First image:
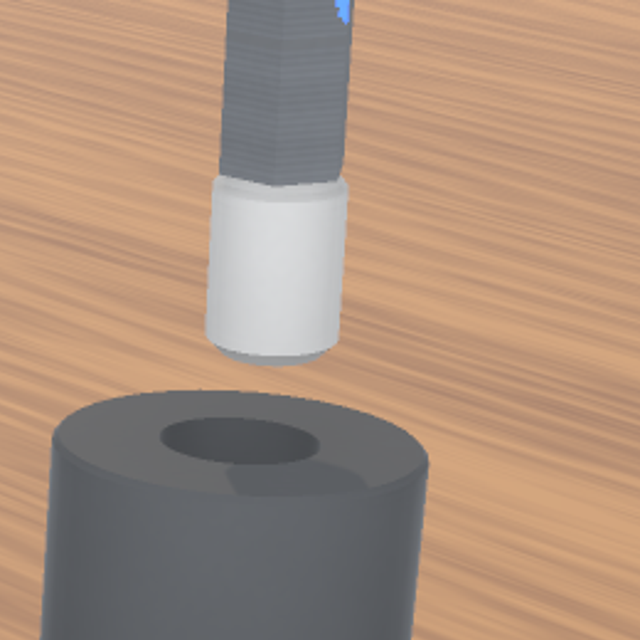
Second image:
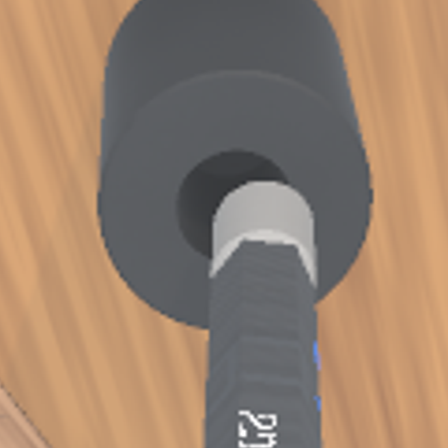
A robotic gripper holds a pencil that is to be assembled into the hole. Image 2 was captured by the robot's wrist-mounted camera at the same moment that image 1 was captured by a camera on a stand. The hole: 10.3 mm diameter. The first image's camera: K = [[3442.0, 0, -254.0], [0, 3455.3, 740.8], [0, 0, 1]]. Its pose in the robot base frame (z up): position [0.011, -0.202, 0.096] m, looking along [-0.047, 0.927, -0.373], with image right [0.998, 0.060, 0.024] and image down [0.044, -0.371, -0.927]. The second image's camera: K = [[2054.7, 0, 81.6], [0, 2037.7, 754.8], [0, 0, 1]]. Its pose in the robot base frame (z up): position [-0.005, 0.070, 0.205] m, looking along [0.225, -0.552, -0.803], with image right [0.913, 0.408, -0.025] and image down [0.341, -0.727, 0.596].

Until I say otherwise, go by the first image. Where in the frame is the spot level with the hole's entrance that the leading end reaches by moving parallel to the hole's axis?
(263, 434)

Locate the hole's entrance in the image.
(239, 440)

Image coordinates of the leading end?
(270, 350)

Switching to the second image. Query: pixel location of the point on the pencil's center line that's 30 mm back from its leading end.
(263, 392)

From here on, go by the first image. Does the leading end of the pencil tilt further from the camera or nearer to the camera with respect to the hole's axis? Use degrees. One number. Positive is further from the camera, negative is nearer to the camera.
3

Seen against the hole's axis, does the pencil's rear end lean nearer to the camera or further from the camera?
nearer

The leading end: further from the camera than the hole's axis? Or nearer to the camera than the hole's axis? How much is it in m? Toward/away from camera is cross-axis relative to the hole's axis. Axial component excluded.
further, 0.002 m

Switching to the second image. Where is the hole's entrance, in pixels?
(234, 207)

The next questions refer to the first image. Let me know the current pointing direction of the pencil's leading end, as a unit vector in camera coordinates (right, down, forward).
[0.01, 0.91, 0.42]

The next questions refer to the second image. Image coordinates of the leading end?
(263, 223)

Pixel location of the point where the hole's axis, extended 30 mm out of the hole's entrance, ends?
(248, 357)

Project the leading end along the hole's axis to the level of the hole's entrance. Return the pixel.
(260, 199)

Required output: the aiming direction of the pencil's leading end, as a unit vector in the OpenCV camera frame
[0.07, -0.62, 0.78]

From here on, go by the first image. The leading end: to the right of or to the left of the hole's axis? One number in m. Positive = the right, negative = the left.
0.001

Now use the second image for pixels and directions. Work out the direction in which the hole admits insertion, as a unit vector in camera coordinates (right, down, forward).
[0.02, -0.60, 0.80]

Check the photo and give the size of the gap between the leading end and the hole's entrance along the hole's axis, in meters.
0.006 m

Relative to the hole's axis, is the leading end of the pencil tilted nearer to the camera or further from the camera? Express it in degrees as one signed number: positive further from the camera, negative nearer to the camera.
-1

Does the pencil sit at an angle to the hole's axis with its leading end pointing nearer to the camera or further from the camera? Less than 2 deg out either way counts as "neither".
neither
